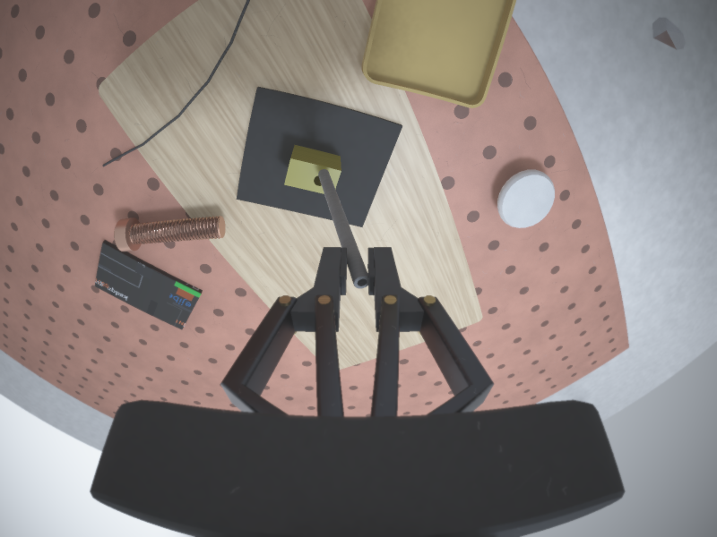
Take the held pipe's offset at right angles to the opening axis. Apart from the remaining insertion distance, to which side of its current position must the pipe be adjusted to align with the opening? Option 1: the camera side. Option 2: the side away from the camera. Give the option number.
2
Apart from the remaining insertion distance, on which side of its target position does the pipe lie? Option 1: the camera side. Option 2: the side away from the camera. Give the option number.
1
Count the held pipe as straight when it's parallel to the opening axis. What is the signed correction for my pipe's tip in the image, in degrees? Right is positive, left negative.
9.5°
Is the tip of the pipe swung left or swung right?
It's swung left.
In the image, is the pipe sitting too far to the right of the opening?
Yes
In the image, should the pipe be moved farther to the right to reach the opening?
No
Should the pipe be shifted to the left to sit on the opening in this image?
Yes
